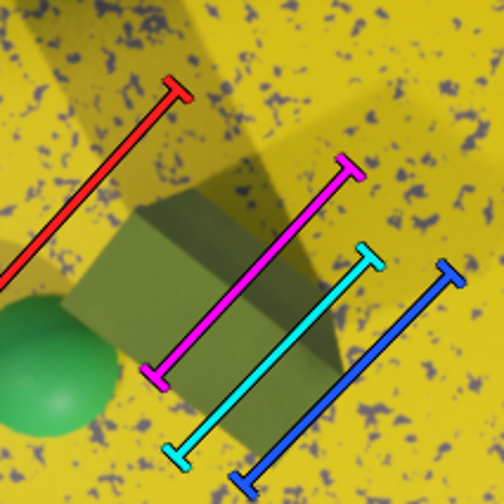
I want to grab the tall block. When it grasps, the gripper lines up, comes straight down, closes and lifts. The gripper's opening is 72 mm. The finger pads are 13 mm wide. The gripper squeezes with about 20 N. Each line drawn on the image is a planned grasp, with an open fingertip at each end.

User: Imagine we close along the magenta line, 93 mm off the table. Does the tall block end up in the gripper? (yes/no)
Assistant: yes
